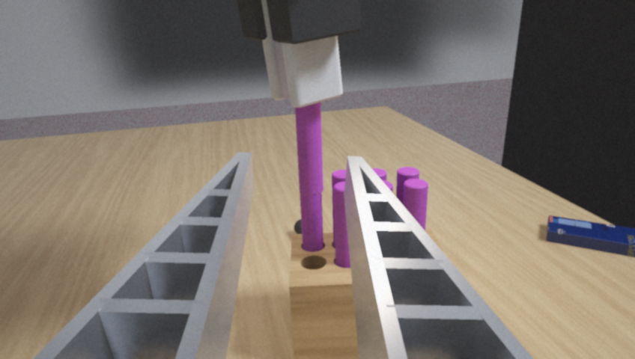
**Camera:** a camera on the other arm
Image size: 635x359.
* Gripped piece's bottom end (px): [311, 191]
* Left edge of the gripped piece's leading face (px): [300, 191]
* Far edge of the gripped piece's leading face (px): [311, 187]
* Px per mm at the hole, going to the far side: 1.1
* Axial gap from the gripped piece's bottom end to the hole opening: 0.0387 m
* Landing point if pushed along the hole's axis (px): [314, 262]
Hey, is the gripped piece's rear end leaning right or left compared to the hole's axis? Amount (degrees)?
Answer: 0.0°
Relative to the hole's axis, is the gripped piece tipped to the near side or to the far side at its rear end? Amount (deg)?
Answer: 0.0°
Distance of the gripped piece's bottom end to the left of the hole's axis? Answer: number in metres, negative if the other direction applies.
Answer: -0.0004
